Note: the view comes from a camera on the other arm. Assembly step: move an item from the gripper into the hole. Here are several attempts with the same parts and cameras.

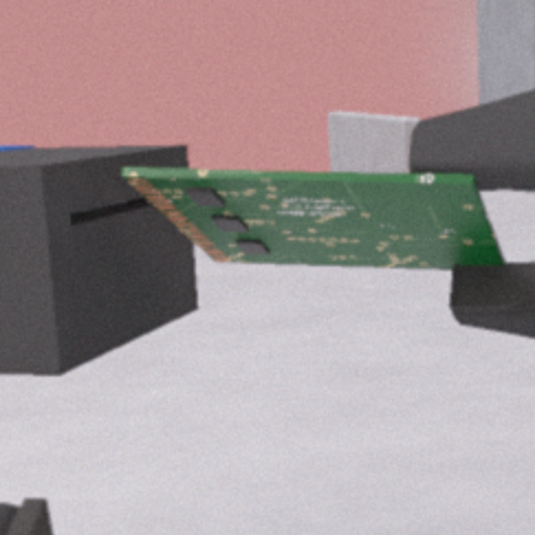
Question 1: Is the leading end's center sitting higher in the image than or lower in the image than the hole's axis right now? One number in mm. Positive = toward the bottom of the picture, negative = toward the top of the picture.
+2.6
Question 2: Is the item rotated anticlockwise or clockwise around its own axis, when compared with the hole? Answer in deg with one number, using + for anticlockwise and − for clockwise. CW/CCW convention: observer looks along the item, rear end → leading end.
-25
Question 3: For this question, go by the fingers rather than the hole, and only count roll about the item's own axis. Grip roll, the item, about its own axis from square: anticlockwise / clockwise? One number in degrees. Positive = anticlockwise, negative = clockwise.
+16
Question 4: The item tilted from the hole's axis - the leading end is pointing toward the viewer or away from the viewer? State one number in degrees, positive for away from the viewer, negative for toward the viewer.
0
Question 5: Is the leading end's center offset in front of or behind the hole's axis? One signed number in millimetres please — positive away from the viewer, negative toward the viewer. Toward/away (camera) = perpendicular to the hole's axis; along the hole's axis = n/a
+1.5

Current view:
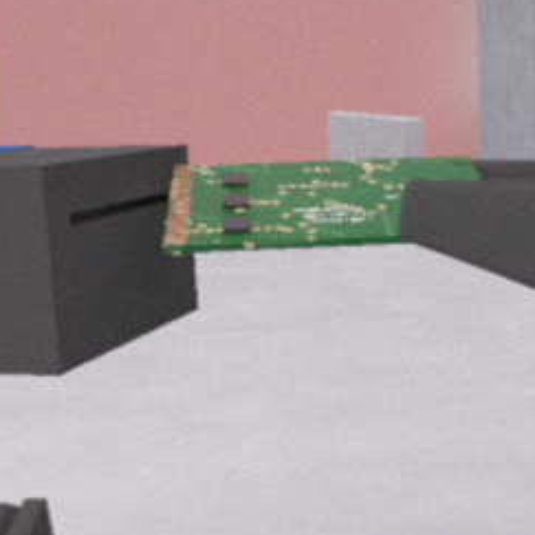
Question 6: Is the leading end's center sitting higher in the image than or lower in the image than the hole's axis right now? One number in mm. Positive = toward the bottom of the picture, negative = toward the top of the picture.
+0.1
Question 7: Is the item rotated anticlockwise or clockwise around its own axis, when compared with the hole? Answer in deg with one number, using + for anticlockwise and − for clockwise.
+13
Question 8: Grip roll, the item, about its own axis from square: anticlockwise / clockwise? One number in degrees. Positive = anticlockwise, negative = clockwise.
+13
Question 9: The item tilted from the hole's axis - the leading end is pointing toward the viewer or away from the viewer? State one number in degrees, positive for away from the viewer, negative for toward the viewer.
-19
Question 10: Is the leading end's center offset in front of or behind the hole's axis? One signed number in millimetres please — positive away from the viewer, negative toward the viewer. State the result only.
0.0

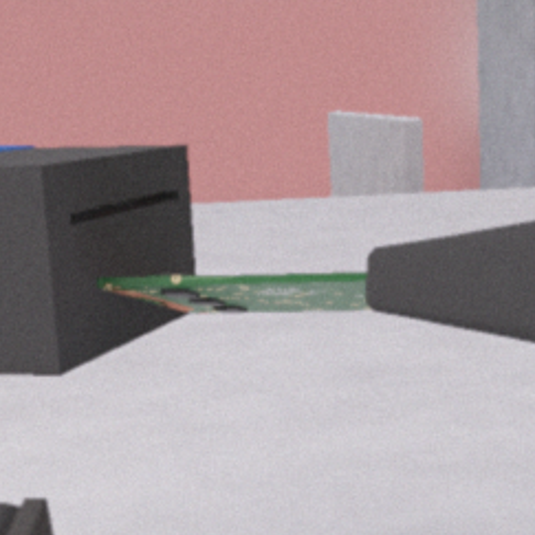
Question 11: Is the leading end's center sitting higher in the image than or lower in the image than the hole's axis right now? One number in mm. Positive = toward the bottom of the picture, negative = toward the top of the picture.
+17.4
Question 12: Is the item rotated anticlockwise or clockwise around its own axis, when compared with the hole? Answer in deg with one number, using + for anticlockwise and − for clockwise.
-15
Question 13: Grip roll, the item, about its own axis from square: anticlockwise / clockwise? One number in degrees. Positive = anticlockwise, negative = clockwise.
-3
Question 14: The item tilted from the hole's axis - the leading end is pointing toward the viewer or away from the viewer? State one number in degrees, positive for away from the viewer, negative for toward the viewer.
-1
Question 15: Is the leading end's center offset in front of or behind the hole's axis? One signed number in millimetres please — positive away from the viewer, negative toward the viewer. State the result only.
+3.8

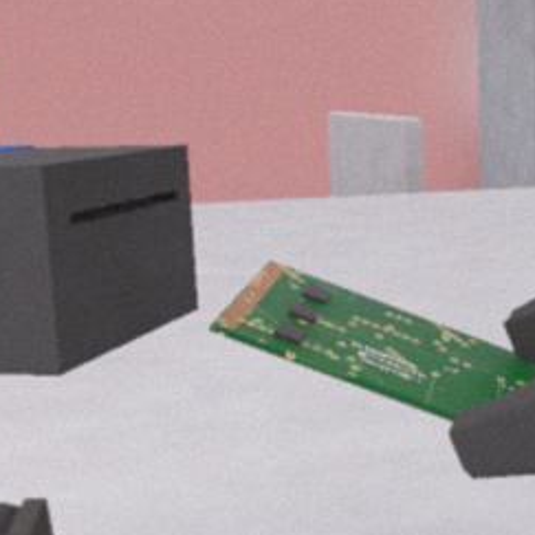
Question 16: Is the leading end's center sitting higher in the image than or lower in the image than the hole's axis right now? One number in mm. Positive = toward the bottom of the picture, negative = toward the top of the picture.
+16.2
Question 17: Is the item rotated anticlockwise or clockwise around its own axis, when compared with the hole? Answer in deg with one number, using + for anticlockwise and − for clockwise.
+4
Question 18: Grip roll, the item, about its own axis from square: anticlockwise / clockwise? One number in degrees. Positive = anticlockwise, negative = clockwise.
-7
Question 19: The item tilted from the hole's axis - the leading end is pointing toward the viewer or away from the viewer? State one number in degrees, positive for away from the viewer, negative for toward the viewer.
-10
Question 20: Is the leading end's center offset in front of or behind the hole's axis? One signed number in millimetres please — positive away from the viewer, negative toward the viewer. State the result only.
+1.1

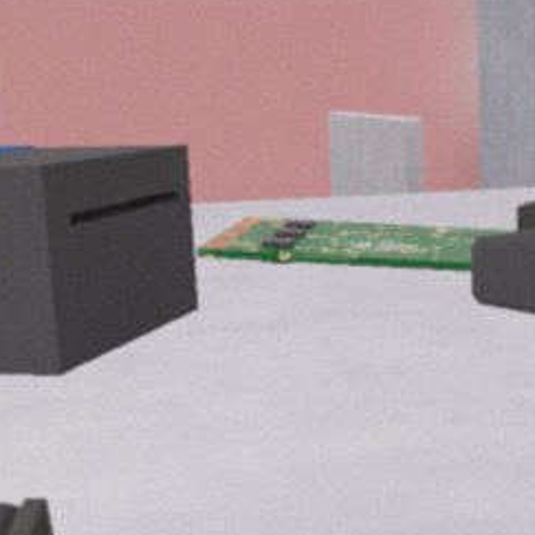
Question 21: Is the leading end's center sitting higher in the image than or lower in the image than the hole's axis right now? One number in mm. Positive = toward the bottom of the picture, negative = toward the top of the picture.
+5.4
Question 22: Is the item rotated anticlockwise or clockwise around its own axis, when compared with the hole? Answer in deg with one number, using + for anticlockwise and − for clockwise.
0
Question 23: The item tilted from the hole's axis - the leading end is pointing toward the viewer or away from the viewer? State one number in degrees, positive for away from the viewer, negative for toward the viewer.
-9
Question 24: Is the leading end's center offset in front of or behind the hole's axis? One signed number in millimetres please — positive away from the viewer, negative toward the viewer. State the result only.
-5.7

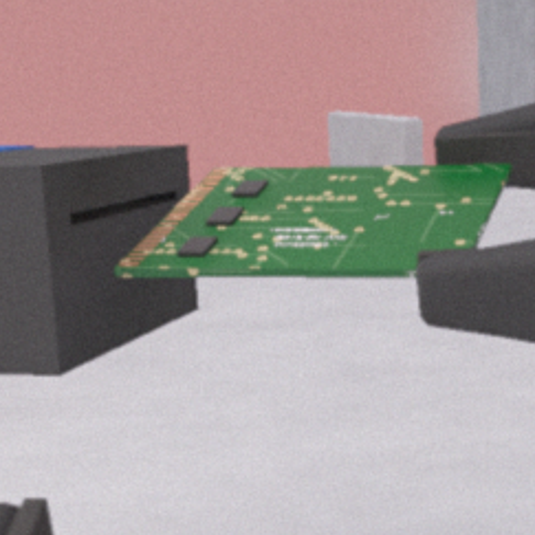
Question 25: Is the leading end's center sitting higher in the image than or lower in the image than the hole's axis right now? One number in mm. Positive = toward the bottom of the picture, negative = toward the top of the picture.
+2.3
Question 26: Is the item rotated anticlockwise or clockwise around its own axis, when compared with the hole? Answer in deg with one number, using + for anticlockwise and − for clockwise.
+16
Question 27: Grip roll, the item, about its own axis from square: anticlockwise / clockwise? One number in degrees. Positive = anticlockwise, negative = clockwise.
-2
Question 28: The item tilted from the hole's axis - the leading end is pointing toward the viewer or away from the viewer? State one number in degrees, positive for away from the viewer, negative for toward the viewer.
+3
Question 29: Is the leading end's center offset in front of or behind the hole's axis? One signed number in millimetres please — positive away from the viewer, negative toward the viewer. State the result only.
-1.3

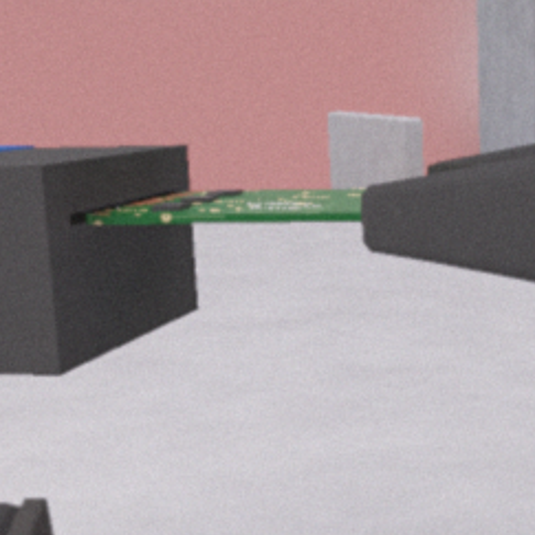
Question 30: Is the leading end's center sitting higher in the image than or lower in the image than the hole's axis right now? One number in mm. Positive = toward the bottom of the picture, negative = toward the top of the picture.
0.0
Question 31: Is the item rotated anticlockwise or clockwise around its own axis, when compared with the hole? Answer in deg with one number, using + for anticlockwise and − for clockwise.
0
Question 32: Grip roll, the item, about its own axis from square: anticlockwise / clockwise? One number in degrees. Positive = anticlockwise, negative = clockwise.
0
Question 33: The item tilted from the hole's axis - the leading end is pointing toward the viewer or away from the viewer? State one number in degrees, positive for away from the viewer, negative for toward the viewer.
0
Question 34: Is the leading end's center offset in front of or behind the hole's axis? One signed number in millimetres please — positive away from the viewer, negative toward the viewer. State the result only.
0.0

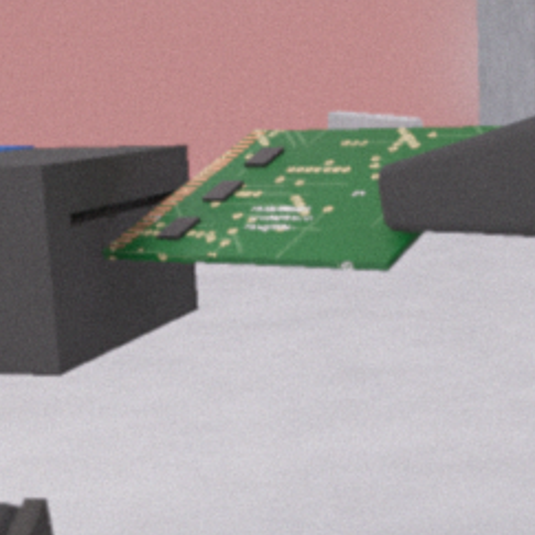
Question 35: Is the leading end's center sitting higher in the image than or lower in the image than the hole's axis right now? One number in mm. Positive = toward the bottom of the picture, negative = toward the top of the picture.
-2.8
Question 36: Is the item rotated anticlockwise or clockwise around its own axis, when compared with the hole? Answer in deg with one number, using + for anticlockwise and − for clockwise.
+23
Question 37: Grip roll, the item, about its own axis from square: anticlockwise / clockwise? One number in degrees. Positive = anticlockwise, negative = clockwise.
+23
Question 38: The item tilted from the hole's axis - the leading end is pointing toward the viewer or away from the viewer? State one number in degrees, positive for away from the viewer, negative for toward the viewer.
+20
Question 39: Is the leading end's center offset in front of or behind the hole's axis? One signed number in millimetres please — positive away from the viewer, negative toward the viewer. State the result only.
+5.8
